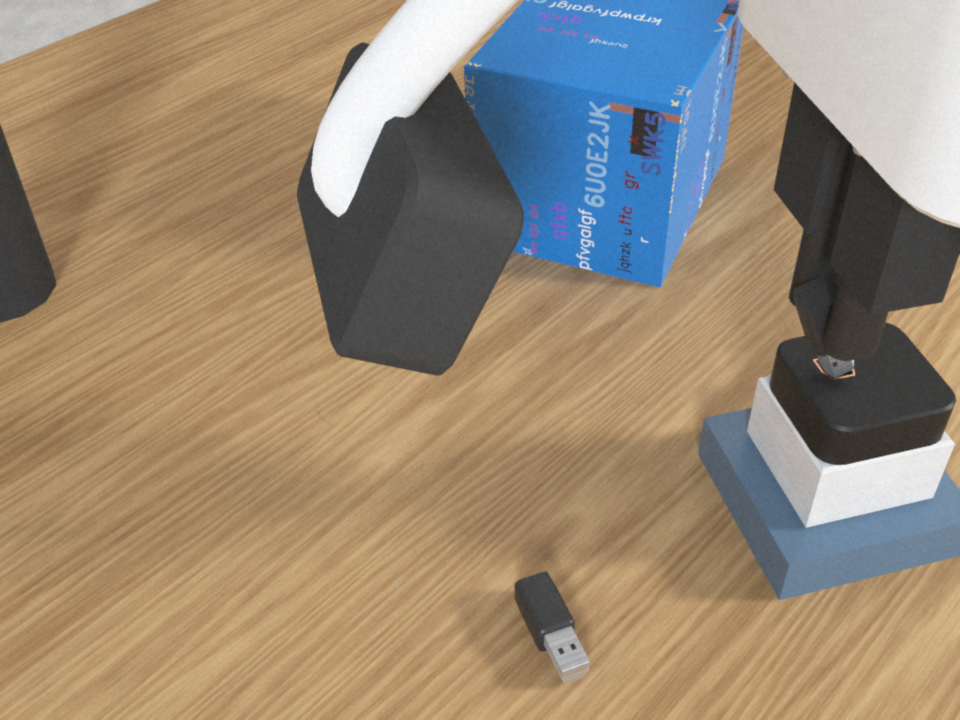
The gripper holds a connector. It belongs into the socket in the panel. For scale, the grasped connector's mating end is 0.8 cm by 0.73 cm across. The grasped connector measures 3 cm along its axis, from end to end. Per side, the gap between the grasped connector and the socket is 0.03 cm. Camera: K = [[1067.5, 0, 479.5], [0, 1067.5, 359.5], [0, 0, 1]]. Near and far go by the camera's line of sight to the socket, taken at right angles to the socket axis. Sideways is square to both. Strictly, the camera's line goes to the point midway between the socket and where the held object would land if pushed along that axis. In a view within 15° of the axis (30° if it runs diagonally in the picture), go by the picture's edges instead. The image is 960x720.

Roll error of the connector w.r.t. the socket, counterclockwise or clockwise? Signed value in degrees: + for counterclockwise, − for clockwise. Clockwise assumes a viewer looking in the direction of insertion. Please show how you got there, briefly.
Across its tip, its midline runs from [824, 371] to [852, 358]
Matched to the socket, that would run from [824, 371] to [851, 358]
So it's rolled about 2° clockwise
Final answer: -2

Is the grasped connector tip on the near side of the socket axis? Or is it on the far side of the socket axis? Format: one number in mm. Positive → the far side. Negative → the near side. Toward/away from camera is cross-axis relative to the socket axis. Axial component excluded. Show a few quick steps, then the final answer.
Tip at [838, 364], socket at [836, 366]
Gap along the axis ≈ 3.2 mm
Pushed straight in, it lands at [836, 373]
Its miss has a component of 6.3 px to the near side
Scale that way ≈ 2.41 px/mm
Offset = 6.3 / 2.41 = 2.6 mm
Final answer: -2.6

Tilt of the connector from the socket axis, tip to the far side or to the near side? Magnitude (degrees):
far side, 15°
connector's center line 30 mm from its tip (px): [818, 294]
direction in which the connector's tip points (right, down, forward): [0.40, 0.60, 0.69]
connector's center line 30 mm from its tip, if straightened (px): [862, 278]
